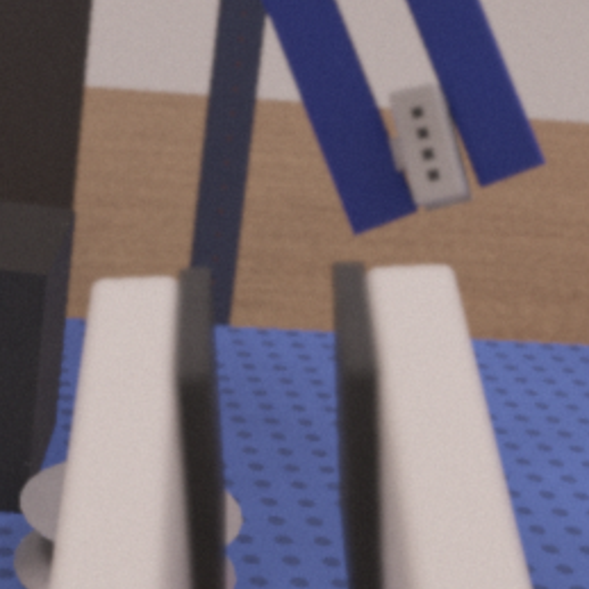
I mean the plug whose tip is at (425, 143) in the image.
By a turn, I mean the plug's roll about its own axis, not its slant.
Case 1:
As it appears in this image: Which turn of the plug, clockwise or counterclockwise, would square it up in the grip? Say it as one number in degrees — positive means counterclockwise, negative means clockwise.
7
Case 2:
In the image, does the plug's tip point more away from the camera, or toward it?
Toward
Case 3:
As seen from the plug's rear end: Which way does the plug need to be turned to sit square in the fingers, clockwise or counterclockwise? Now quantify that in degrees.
7° clockwise
